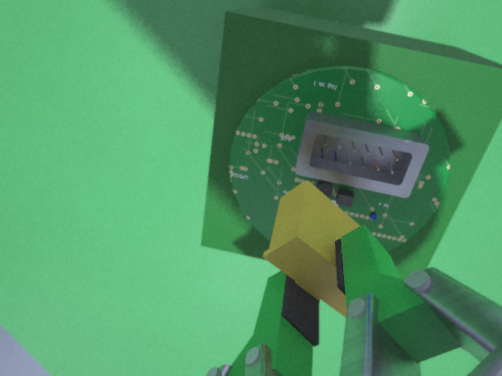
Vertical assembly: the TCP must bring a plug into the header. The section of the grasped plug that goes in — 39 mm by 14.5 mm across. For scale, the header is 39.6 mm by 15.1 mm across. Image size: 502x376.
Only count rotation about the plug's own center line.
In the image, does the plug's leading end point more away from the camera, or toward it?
away

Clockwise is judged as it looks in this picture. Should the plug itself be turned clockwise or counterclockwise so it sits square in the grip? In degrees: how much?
6° clockwise

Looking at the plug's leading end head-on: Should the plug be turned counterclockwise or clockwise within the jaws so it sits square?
counterclockwise

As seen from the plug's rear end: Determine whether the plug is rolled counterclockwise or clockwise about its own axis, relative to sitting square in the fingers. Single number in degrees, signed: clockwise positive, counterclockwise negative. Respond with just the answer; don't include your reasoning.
-6

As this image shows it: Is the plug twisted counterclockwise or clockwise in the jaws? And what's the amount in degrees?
6° counterclockwise
